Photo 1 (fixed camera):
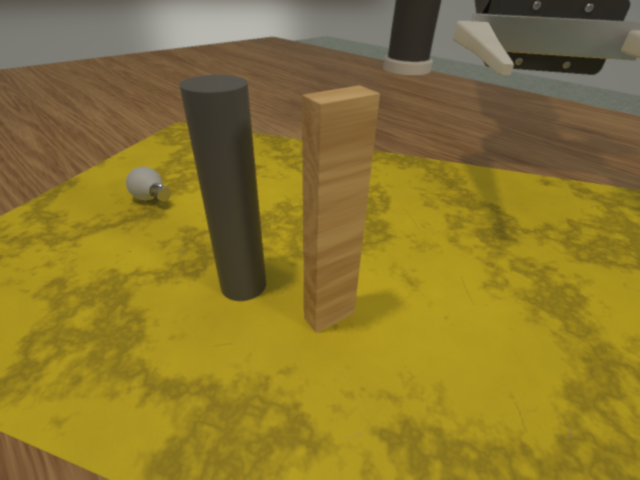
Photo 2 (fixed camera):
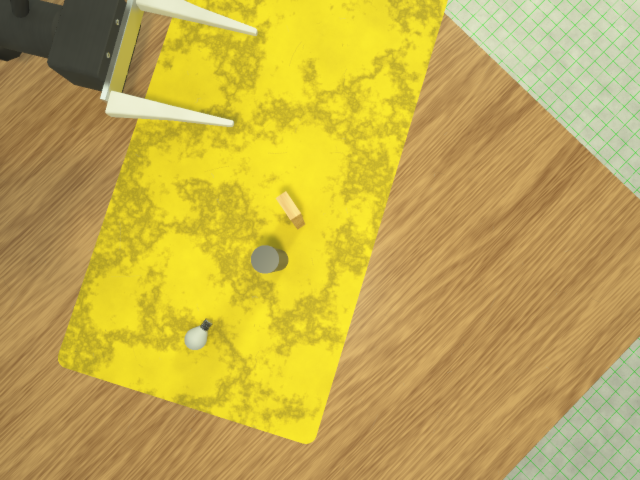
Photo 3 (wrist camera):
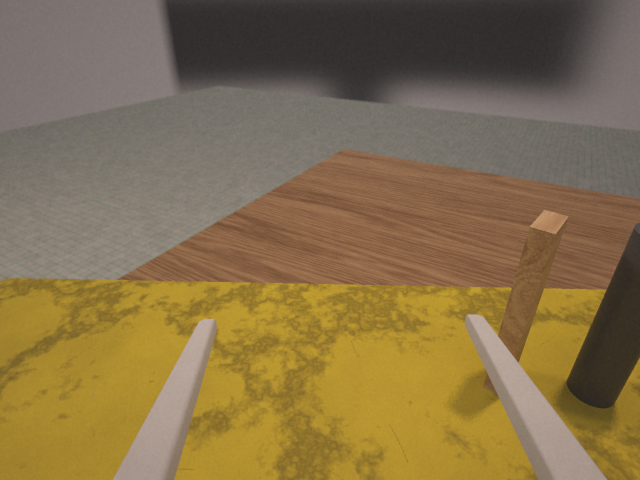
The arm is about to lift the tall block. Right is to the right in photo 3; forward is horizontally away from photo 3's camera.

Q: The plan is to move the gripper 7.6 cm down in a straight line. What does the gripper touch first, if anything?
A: Nothing
